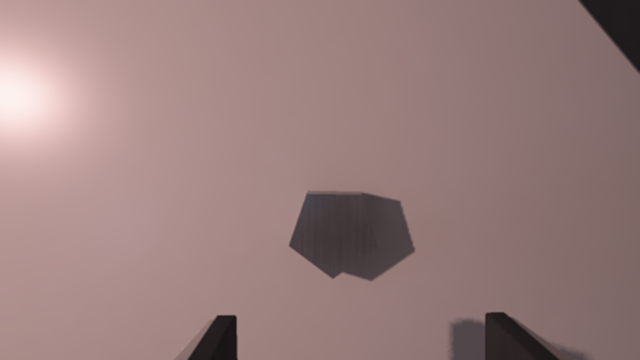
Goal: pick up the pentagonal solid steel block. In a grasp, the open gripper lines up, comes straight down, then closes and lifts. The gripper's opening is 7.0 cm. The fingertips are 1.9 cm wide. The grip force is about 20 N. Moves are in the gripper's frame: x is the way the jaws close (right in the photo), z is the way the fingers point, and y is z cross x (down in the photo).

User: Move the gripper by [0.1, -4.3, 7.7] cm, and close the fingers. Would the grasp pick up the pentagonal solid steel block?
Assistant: Yes.

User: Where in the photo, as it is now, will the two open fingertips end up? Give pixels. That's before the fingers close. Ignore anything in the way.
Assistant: [270, 185] and [428, 183]

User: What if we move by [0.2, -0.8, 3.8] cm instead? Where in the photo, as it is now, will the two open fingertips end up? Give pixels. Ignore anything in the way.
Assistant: [262, 288] and [454, 286]
